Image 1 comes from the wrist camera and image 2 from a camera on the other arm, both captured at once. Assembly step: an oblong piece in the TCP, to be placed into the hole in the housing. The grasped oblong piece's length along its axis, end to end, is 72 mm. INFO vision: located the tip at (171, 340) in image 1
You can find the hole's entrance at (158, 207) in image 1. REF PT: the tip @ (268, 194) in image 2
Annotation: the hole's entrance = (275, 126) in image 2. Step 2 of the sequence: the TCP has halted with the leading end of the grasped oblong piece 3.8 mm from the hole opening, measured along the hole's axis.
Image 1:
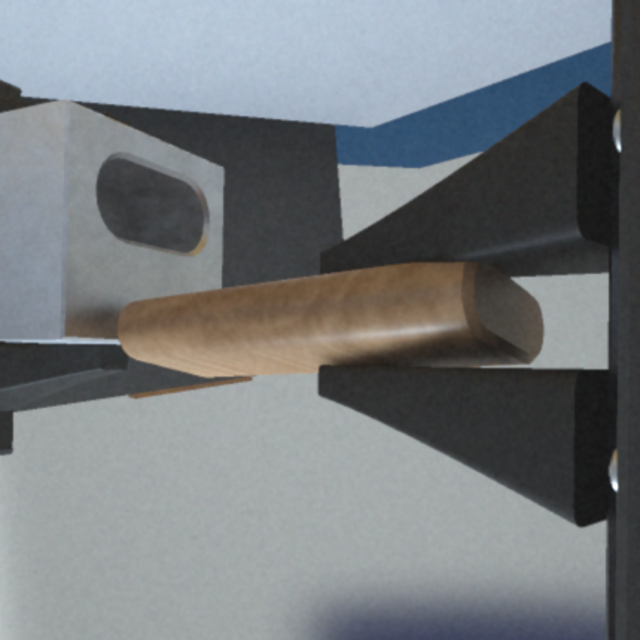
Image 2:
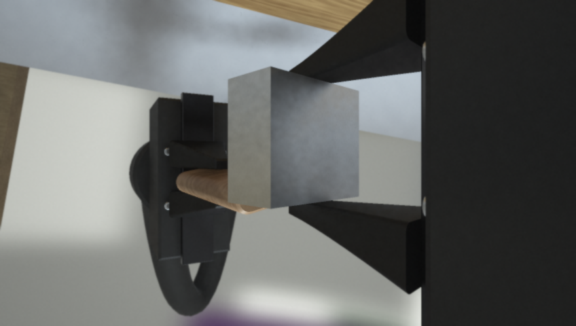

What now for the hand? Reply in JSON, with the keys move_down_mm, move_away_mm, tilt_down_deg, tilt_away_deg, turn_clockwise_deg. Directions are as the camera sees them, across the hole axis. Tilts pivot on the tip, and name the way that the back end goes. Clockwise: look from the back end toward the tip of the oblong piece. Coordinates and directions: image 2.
{"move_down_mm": -27.6, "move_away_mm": 0.4, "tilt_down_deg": 3, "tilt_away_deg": -9, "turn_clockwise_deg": -11}
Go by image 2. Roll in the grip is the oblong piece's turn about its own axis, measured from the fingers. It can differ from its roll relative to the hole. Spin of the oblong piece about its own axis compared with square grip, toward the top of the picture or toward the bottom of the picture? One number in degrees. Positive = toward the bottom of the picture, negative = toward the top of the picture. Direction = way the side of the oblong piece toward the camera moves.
11
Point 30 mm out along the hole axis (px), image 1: (284, 193)
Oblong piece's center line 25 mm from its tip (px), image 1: (264, 333)
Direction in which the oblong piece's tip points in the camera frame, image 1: [-0.81, 0.05, 0.59]
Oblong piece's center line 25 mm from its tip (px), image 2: (239, 187)
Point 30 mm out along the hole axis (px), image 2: (231, 130)
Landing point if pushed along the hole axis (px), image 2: (275, 195)
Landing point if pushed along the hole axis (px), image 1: (157, 340)
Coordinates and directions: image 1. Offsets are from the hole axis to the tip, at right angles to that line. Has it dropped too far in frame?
Yes
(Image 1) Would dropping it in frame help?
No
